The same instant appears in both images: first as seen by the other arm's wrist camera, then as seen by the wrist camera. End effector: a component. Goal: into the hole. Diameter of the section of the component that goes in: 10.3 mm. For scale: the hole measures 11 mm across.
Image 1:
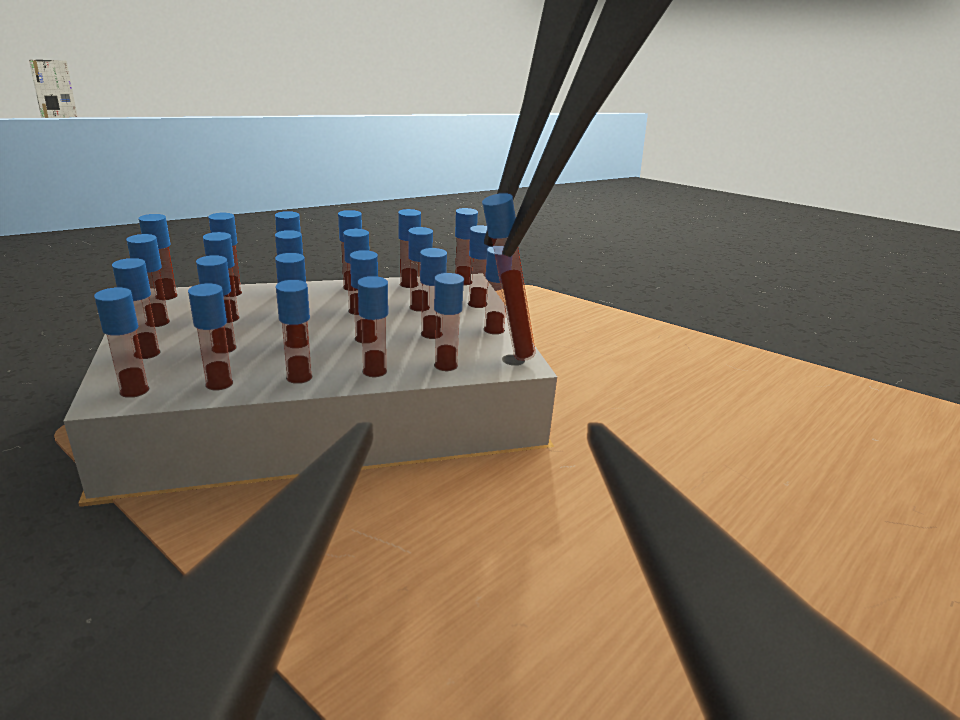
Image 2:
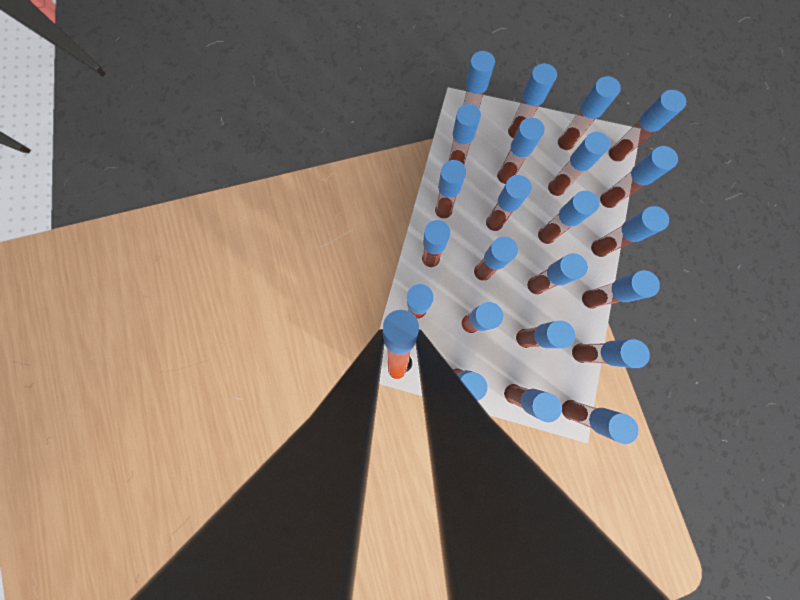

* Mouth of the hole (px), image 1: (513, 359)
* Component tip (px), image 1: (525, 355)
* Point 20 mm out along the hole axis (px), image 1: (517, 321)
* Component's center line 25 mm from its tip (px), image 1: (516, 308)
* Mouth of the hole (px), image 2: (403, 363)
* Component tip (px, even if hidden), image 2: (397, 370)
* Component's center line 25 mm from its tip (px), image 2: (398, 360)
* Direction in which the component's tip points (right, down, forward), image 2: [-0.03, 0.40, 0.91]
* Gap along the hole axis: 3.3 mm
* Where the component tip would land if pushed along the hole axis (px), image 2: (397, 369)
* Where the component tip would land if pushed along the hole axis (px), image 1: (524, 361)
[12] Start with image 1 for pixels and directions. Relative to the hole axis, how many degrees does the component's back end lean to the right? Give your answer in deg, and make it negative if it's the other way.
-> -13
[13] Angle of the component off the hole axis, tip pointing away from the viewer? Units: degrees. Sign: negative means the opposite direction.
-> 6
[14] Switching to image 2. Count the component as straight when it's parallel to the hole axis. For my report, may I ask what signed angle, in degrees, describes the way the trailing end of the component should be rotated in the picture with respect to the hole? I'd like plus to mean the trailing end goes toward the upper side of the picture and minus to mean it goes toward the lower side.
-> -14°
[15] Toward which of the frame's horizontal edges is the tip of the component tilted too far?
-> Toward the bottom edge
